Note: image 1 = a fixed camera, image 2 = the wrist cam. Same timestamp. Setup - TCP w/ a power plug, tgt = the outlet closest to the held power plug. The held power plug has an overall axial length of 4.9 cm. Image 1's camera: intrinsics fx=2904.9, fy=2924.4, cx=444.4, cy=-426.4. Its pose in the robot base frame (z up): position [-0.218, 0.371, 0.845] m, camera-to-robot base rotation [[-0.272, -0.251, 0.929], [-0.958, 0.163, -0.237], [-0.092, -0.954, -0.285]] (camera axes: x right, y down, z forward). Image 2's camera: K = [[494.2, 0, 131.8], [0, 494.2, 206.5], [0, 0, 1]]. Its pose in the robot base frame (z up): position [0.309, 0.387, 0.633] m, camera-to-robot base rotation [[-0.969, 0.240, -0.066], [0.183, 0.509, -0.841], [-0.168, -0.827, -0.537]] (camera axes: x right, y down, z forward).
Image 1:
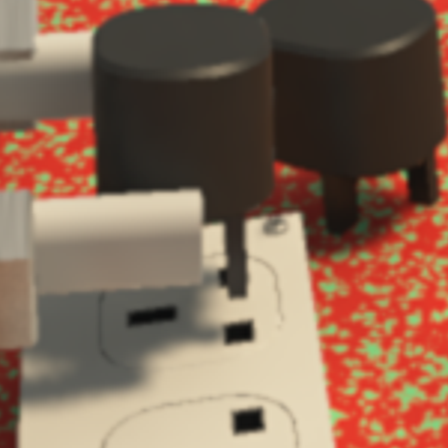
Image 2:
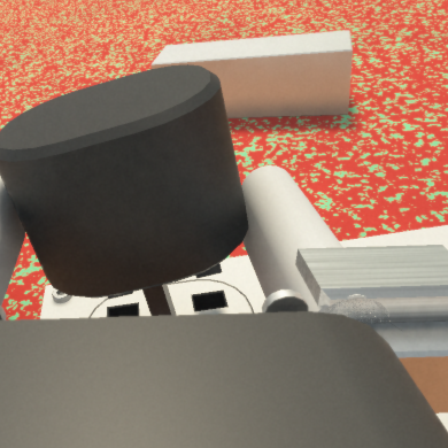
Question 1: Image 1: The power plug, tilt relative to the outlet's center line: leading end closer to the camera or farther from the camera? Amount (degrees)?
6° closer
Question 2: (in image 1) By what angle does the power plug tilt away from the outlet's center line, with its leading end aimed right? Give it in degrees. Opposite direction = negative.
-5
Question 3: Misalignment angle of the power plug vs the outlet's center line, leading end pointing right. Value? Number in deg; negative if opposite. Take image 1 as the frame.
-5
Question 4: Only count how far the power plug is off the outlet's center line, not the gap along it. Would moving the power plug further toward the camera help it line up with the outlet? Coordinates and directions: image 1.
No
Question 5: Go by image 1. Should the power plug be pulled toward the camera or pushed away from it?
pushed
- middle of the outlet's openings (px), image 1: (189, 310)
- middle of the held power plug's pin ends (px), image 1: (187, 274)
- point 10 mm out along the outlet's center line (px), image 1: (183, 265)
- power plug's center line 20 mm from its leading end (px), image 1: (184, 178)
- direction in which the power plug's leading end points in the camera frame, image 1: [0.01, 0.99, 0.17]
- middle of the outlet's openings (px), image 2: (169, 335)
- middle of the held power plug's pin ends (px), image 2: (167, 307)
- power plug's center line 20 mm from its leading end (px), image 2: (143, 235)
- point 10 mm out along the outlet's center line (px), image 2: (163, 305)
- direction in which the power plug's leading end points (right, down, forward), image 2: [0.28, 0.85, 0.45]
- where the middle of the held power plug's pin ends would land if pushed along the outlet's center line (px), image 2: (171, 333)
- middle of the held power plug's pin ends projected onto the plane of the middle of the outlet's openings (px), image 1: (192, 311)
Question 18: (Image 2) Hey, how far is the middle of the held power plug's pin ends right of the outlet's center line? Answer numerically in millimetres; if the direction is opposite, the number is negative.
0.7
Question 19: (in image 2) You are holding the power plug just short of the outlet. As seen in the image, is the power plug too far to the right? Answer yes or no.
Yes
